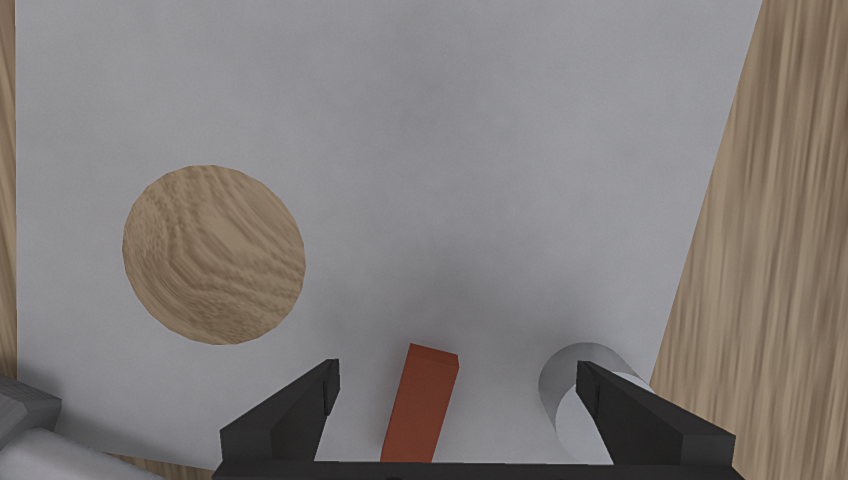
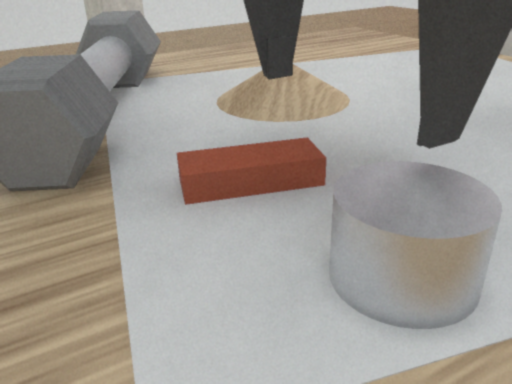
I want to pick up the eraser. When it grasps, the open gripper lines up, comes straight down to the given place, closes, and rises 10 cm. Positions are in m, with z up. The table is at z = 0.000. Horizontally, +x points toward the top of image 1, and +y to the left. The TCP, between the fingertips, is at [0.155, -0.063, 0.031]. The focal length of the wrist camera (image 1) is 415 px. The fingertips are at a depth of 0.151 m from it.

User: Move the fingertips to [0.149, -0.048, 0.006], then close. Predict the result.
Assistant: It's held firmly, and lifts cleanly.

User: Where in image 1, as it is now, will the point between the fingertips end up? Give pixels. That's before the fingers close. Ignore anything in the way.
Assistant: [417, 357]

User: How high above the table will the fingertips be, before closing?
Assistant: 0.006 m

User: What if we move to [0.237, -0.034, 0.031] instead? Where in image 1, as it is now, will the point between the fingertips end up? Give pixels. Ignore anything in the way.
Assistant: [370, 141]
